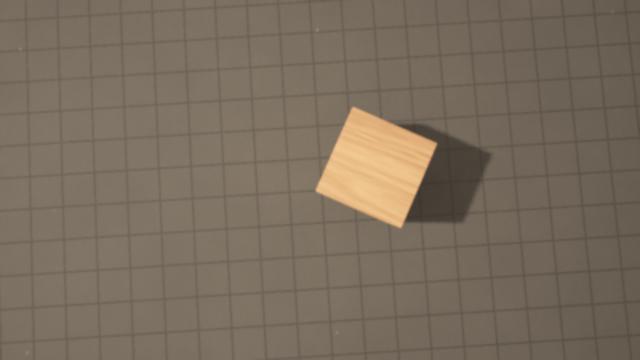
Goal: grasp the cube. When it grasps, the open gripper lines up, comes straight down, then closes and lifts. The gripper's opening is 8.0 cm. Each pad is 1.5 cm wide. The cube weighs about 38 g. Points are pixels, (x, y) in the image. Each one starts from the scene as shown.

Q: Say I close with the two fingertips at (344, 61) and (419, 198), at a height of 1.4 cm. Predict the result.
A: It slips out as the fingers close.

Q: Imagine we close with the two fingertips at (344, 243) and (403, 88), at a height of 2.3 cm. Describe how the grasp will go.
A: It's held firmly, and lifts cleanly.

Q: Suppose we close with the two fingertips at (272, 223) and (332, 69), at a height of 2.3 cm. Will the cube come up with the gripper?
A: No.

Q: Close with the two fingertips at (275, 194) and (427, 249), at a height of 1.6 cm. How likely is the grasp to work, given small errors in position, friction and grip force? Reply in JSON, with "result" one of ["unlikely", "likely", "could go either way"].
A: {"result": "unlikely"}

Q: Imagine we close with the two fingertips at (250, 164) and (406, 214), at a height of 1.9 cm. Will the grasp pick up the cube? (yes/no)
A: yes

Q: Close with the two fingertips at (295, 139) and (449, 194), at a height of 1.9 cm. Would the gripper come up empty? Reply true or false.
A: false
